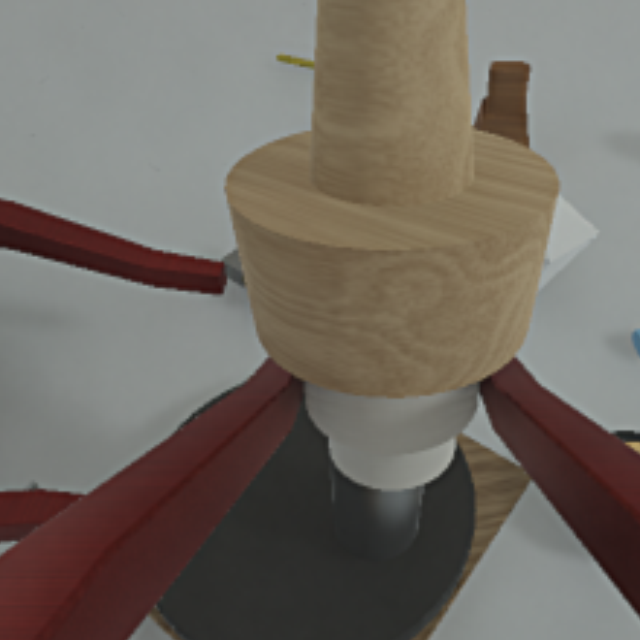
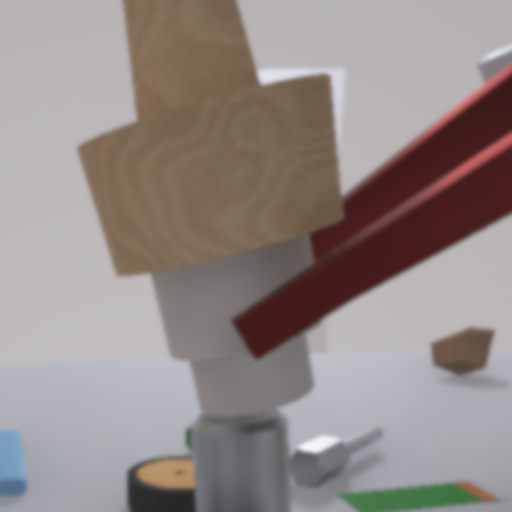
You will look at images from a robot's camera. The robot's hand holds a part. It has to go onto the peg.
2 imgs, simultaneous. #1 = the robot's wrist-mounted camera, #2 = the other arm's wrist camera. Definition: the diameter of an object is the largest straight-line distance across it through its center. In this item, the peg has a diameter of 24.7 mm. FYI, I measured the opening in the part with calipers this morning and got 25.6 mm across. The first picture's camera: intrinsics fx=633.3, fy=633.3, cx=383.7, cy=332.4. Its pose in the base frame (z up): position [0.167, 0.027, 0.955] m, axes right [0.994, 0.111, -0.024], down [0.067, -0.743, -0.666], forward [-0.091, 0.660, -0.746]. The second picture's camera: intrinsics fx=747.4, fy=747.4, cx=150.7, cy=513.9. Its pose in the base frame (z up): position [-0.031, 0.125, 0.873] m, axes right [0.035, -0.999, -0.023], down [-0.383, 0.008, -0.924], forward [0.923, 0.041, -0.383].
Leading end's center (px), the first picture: [391, 442]
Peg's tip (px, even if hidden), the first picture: [378, 432]
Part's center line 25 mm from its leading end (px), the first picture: [391, 357]
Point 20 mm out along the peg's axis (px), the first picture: [380, 377]
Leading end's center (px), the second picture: [256, 397]
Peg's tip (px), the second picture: [238, 414]
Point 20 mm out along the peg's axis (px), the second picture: [234, 333]
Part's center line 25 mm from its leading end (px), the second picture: [237, 298]
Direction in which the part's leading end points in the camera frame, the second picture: [0.24, 0.90, 0.37]
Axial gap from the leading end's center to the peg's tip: 3.4 mm
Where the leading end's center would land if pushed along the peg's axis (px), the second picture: [257, 410]
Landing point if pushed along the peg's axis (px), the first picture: [391, 450]
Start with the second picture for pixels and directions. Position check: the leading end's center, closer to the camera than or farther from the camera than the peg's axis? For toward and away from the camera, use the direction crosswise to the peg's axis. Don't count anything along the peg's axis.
Farther
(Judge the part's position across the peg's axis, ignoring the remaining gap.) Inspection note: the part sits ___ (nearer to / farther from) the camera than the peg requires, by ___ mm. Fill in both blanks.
Farther from, 4.0 mm
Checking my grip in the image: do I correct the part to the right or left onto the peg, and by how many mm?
Left, 4.7 mm
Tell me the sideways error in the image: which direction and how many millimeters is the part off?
Right, 4.7 mm
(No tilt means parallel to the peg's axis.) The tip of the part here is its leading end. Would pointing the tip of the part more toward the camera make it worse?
No
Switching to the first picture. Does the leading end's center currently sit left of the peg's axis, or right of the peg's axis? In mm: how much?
3.3 mm right
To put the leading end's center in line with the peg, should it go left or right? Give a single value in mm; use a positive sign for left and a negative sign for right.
3.3
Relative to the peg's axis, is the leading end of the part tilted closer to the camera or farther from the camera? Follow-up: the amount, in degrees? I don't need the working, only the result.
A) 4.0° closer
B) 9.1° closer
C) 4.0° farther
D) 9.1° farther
B
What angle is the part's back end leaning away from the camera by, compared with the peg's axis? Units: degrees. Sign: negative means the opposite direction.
9.1
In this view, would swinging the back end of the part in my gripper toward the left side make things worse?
Yes
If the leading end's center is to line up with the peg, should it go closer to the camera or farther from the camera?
Farther
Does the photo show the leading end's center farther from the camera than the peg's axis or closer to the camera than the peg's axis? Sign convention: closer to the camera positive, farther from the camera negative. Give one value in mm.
5.2
